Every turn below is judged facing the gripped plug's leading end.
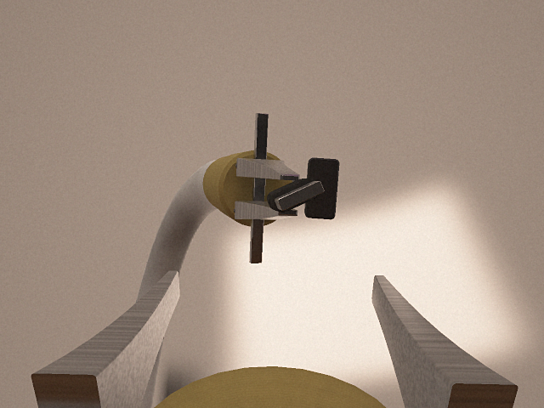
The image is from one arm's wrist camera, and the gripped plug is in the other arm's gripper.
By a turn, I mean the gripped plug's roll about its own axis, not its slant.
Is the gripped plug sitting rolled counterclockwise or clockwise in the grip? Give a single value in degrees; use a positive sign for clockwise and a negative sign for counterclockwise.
-26.1
